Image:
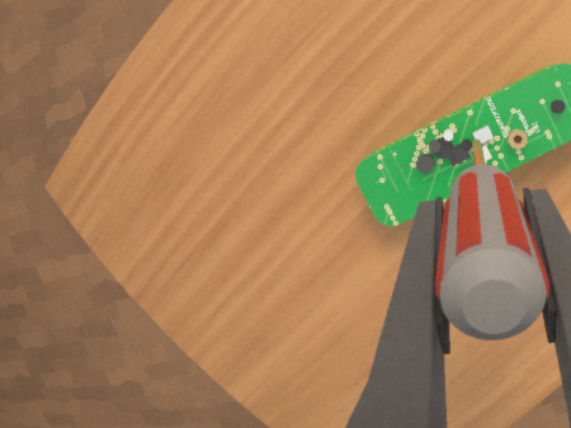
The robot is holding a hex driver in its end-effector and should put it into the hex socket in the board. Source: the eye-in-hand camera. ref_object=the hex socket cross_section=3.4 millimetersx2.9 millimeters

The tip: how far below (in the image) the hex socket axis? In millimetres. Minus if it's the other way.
-1.3

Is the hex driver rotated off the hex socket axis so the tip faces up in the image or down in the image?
up

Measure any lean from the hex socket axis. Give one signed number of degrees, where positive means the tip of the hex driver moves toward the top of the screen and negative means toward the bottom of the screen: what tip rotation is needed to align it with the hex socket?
-5

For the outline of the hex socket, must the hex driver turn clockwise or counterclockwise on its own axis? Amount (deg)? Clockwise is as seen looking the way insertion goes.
Unclear from this view: probably between 11° clockwise and 25° counterclockwise. I'd look again from closer, or from another side.

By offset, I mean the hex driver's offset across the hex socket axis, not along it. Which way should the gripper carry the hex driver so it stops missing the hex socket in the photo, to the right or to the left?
It should carry it to the right.

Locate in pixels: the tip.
(477, 143)

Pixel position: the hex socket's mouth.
(518, 139)

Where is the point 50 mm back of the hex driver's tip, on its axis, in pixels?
(481, 187)

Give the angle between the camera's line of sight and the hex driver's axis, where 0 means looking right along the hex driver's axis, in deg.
12°

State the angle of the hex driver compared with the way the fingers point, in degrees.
21°

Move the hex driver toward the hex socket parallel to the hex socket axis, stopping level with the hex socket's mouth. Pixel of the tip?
(474, 136)
